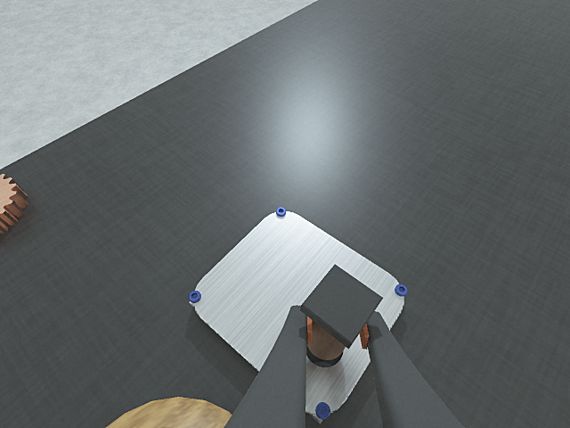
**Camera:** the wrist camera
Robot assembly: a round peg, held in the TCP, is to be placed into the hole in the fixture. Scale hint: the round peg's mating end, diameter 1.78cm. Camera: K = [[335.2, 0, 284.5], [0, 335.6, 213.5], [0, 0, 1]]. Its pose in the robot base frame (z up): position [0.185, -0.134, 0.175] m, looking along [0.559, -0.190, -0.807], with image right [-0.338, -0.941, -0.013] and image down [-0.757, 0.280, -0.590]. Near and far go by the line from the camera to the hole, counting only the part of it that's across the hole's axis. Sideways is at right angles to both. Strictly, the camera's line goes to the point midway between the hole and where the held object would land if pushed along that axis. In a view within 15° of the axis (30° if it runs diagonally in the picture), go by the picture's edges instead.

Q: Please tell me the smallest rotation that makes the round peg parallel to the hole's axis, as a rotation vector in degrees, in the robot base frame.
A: [-2, 1, 0]
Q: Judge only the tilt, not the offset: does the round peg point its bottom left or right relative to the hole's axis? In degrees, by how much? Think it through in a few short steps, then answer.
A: Bottom at (325, 339)
30 mm back along its center line: (335, 317)
If it were straight, that would be at (331, 317)
The difference has a component of 3.4 px right
At about 2.69 px/mm, that's 3.4 / 2.69 = 1.3 mm
Its top leans asin(1.3 / 30) = 2° that way, so its bottom points left
Answer: 2 degrees left
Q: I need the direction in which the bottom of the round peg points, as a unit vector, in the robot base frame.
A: [0.02, 0.04, -1.00]
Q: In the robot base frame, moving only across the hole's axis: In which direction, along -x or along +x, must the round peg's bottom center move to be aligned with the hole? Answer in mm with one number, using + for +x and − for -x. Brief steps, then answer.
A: Move right ≈ 0.2 mm, along [-0.65, -0.76, 0.00]
Move to the far side ≈ -0.8 mm, along [0.76, -0.65, 0.00]
x: 0.2 × -0.65 + -0.8 × 0.76 = -0.7 mm
Answer: -0.7
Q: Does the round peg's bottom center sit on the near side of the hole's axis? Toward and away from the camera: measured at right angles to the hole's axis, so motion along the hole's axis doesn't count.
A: no
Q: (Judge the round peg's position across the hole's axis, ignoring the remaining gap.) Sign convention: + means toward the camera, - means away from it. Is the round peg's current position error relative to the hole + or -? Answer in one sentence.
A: The error is -.
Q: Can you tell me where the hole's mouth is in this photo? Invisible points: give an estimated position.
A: (324, 346)
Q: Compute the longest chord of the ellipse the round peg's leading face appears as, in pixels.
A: 34
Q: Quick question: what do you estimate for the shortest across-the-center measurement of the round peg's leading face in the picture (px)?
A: 31
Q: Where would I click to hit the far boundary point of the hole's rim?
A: (329, 327)
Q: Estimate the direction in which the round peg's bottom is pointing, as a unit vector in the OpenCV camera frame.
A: [-0.03, 0.58, 0.81]
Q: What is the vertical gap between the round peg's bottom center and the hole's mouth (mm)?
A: 7.3
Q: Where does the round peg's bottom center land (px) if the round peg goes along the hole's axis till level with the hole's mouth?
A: (324, 344)
